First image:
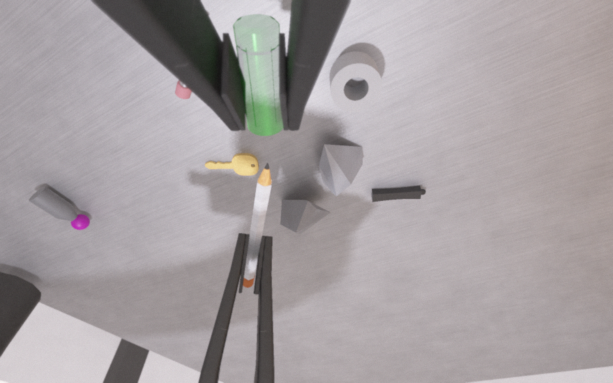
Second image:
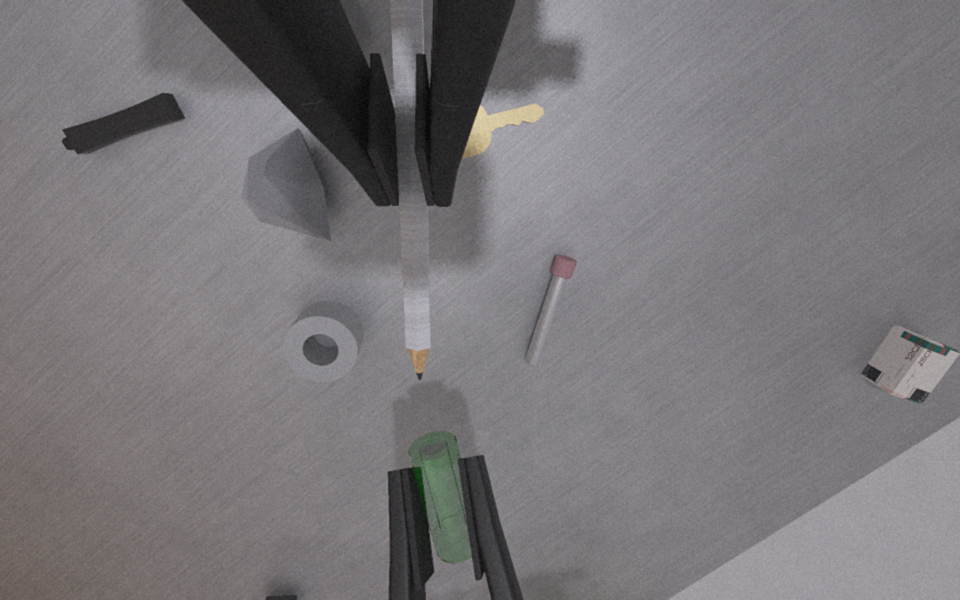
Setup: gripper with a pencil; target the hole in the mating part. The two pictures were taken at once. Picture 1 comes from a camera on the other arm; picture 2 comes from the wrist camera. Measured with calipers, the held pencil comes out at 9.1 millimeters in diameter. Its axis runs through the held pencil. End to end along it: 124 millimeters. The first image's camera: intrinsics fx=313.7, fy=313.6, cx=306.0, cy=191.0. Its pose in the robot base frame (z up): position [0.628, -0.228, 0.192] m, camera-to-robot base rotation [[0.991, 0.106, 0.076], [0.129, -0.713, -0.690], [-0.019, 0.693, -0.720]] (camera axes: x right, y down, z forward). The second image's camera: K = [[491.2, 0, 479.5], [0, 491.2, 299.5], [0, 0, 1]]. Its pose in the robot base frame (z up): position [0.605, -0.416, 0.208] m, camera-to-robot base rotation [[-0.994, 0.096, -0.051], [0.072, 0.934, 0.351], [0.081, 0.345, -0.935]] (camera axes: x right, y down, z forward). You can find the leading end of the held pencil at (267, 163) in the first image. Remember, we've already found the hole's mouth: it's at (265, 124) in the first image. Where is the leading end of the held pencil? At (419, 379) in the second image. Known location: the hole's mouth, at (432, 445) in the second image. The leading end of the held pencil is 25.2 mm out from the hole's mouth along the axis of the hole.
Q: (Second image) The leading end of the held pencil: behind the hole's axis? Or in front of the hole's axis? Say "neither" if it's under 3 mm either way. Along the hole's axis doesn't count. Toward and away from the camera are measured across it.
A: neither
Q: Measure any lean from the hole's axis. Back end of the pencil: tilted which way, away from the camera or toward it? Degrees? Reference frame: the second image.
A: Toward the camera, 6°
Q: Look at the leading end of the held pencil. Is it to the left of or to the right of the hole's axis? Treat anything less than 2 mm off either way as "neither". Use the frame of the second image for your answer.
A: neither
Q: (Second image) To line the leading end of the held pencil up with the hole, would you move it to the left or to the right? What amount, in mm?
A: Left, 1.3 mm
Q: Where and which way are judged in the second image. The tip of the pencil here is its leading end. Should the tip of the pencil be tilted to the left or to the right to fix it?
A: The tip should be tilted to the right.
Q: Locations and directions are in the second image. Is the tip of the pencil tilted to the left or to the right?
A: The tip is tilted to the left.
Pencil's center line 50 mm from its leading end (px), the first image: (257, 223)
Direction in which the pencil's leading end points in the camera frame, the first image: [0.21, -0.71, -0.67]
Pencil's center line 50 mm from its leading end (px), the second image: (414, 232)
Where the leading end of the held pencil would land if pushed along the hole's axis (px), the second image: (436, 443)
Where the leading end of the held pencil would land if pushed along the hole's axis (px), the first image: (263, 123)
